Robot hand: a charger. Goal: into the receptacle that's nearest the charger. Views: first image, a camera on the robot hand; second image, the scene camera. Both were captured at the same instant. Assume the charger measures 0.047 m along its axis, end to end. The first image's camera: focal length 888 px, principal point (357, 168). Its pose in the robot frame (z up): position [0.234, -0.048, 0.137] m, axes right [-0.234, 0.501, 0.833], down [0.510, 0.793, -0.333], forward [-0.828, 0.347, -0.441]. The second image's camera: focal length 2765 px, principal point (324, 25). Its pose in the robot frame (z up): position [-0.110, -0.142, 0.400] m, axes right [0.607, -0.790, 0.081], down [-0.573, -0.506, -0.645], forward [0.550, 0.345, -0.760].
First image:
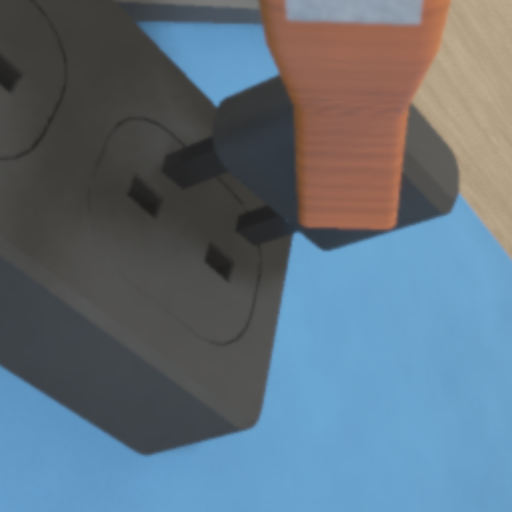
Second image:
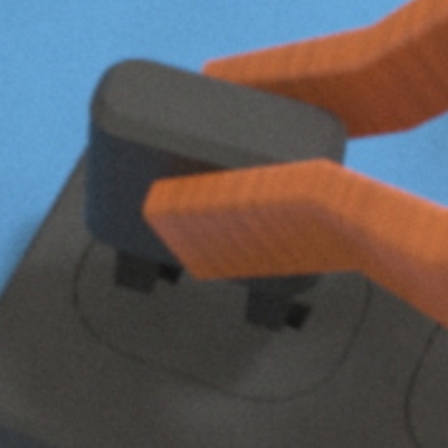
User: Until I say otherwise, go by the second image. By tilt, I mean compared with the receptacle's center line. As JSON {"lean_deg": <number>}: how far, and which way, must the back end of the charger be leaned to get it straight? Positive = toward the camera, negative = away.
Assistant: {"lean_deg": 2}
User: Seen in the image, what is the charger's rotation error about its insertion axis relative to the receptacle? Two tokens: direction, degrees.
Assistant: anticlockwise 5
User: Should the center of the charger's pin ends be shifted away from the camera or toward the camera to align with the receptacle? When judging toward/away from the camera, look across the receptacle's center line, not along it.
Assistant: Away
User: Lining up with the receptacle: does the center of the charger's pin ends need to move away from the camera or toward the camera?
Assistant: Away
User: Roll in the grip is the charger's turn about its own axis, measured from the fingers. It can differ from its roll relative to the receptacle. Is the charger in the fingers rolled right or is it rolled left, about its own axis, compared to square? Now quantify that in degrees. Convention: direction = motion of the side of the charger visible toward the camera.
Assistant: 0°
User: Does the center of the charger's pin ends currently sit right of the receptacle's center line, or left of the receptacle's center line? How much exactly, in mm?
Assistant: Left, 3.3 mm
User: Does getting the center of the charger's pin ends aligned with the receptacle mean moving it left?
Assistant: No
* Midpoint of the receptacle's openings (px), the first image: (184, 230)
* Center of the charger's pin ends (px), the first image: (209, 203)
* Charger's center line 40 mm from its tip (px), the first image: (378, 141)
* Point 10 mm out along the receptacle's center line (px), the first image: (223, 214)
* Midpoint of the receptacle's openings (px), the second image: (222, 287)
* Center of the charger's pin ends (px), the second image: (200, 301)
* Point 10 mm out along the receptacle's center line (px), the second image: (225, 251)
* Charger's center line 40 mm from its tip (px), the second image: (216, 141)
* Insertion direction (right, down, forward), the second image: [-0.08, 0.64, 0.76]
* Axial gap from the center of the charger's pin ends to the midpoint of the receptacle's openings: 3.8 mm
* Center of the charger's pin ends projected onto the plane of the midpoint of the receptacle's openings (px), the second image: (199, 314)
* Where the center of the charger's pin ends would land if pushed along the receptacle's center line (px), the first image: (195, 209)
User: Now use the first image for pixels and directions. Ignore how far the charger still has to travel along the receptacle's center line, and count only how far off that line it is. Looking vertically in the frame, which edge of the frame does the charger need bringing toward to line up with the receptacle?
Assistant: The bottom edge
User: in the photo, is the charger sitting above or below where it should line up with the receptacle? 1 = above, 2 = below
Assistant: 1
